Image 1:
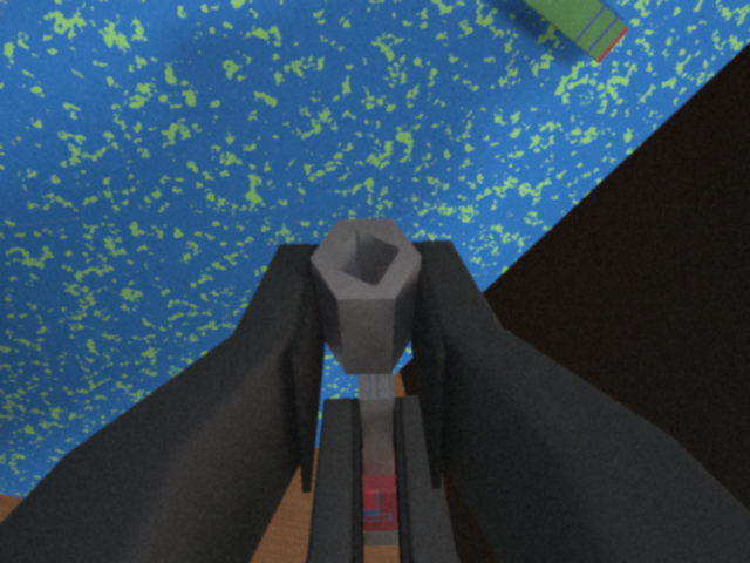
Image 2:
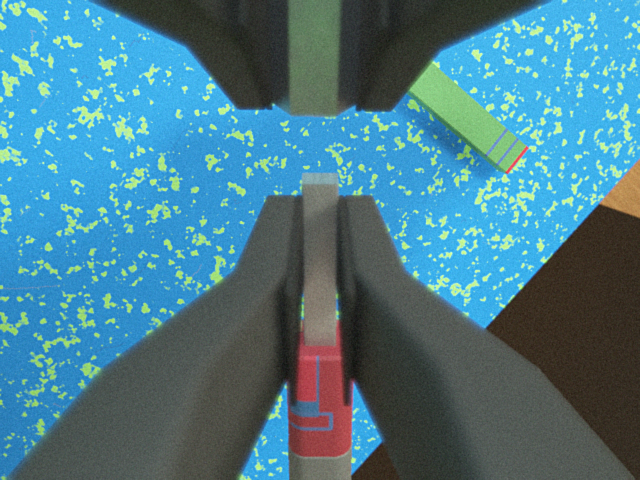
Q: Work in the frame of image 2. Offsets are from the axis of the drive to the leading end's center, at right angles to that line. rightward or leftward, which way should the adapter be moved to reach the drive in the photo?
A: rightward
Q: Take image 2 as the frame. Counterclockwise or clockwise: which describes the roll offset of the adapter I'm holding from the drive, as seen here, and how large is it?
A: Clockwise, 31°.
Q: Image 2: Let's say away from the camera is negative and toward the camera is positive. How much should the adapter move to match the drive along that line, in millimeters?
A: +0.9 mm
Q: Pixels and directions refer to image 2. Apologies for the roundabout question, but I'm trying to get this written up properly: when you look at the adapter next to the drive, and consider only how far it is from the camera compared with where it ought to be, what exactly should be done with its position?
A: Move it closer to the camera
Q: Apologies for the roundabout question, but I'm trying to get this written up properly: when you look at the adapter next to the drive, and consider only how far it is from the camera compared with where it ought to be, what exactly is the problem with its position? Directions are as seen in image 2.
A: It's too far from the camera
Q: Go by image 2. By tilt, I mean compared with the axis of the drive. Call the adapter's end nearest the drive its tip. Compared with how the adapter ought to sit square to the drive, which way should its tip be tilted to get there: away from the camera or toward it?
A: Toward it
